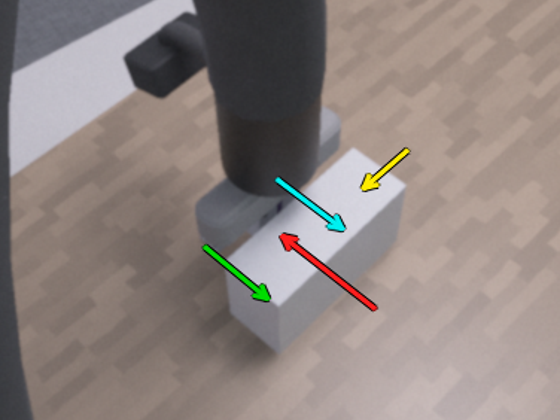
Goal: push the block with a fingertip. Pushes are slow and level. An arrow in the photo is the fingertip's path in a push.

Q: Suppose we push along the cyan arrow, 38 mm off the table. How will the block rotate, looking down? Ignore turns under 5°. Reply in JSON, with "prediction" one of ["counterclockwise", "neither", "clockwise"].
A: {"prediction": "clockwise"}

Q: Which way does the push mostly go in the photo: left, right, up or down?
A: right

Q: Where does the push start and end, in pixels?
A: From (277, 180) to (342, 228)
